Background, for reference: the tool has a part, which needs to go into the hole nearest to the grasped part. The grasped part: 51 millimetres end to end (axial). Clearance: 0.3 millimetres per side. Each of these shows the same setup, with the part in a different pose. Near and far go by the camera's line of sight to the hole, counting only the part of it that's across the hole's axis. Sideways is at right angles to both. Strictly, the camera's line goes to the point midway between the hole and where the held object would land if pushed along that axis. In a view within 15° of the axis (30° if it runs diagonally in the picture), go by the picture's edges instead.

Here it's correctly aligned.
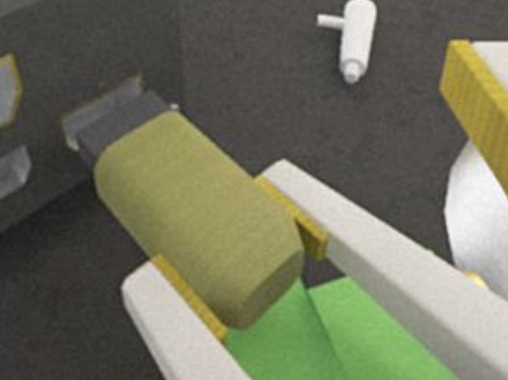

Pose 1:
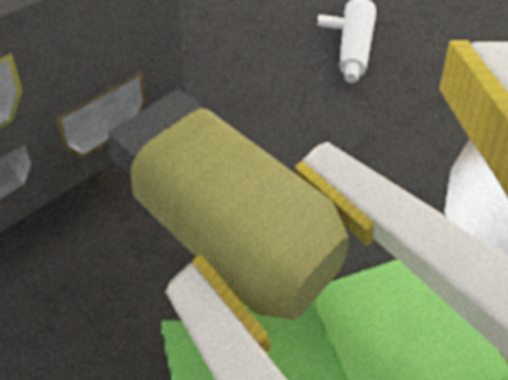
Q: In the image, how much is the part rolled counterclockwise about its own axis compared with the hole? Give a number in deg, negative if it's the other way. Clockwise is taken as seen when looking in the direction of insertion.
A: -2
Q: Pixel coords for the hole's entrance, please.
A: [105, 118]
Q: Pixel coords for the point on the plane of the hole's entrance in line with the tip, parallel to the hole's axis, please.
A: [123, 108]

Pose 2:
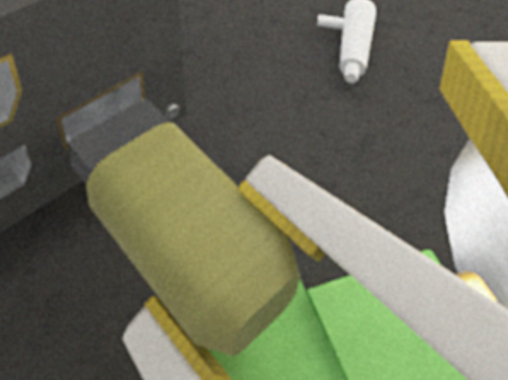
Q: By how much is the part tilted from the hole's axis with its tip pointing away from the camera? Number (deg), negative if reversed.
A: -4
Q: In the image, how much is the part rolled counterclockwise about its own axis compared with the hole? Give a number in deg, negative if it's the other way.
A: -1
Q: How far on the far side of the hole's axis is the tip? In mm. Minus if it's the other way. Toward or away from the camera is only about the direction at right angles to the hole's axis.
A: -1.8
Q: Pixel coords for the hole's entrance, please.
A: [105, 118]
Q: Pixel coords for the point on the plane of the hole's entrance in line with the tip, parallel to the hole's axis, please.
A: [94, 121]
